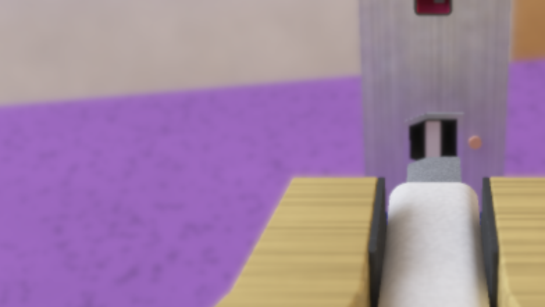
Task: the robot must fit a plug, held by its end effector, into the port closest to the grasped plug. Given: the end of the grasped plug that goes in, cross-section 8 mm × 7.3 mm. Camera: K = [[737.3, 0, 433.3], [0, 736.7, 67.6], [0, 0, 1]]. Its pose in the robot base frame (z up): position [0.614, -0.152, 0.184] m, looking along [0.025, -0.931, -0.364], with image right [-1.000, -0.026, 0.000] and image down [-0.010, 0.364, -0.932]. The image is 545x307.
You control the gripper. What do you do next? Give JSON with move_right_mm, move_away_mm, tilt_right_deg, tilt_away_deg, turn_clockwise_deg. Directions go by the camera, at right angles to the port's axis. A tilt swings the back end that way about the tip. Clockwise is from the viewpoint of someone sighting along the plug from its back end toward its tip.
{"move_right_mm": -0.1, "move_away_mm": -0.1, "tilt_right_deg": 0, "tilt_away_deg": 0, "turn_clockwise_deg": 0}

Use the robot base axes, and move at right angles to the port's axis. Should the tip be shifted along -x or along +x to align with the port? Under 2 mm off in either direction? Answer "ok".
ok

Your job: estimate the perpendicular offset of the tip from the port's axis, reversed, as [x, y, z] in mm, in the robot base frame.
[0.1, 0.0, 0.1]

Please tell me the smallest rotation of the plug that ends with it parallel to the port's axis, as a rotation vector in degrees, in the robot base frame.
[0, 0, 0]
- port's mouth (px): [433, 142]
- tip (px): [433, 180]
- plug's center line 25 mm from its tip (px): [433, 294]
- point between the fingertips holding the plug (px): [433, 260]
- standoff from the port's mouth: 11.9 mm
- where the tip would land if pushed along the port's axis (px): [433, 142]
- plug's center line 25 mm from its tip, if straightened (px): [433, 294]
